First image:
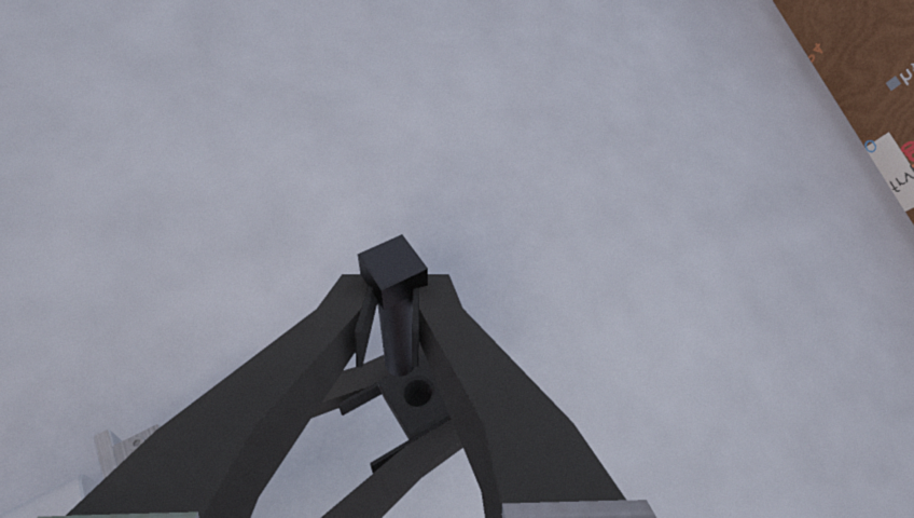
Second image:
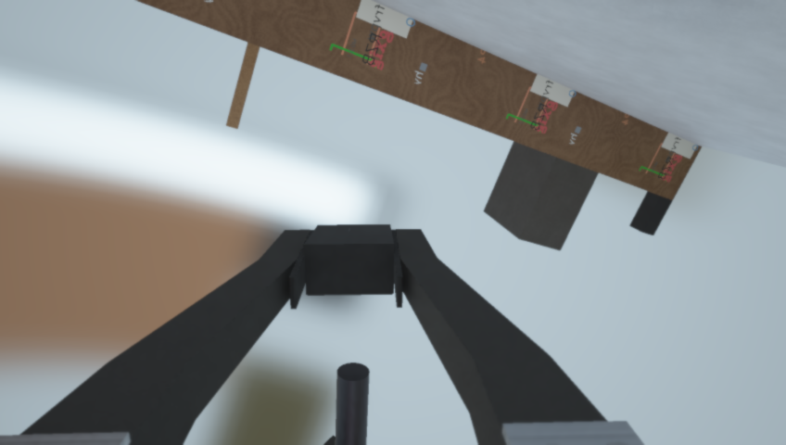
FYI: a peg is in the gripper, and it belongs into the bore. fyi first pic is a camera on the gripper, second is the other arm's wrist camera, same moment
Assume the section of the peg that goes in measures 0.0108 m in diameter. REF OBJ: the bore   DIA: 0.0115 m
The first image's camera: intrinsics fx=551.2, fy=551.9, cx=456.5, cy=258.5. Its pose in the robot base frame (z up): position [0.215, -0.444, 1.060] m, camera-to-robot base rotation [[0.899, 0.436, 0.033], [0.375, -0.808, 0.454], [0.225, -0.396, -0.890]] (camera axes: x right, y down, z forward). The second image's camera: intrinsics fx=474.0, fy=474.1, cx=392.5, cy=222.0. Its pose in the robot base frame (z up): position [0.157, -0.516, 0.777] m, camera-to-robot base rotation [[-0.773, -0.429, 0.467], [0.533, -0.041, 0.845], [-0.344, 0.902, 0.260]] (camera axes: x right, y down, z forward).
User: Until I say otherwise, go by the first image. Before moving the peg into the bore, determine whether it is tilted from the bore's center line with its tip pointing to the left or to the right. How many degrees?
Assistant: 6° left
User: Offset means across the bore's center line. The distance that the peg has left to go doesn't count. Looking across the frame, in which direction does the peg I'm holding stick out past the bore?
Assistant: To the left.
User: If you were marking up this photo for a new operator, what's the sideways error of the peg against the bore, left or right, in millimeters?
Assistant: Left, 3 mm
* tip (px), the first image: (400, 362)
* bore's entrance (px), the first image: (417, 391)
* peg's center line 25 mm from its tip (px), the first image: (397, 326)
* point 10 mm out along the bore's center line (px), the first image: (414, 381)
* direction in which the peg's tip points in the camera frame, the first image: [-0.05, 0.61, 0.79]
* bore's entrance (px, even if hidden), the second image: (351, 284)
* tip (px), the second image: (353, 371)
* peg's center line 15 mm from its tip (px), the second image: (351, 410)
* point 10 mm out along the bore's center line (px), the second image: (352, 313)
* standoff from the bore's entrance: 29 mm
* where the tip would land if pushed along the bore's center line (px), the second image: (351, 287)
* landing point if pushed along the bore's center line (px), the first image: (410, 395)
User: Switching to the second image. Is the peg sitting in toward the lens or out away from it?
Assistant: in
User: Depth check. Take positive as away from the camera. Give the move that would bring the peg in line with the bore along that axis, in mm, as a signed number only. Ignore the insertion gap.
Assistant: +3
